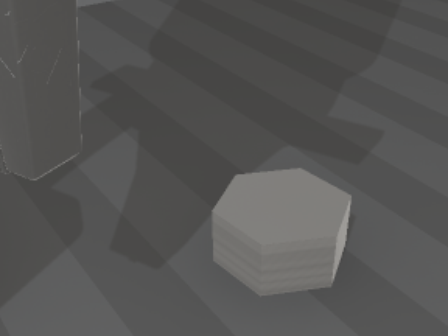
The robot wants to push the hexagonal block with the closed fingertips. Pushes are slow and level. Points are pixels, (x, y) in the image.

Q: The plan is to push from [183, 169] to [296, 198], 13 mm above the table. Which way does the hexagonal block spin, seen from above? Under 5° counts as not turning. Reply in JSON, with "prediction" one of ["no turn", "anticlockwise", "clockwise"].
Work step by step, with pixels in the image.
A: In the image, it goes mostly right.
The center of mass is at [281, 228]. Projected to the push's height, it's at [282, 216].
The push's line passes above the center of mass.
Pushing right, above the center of mass, turns it clockwise.
Answer: {"prediction": "clockwise"}
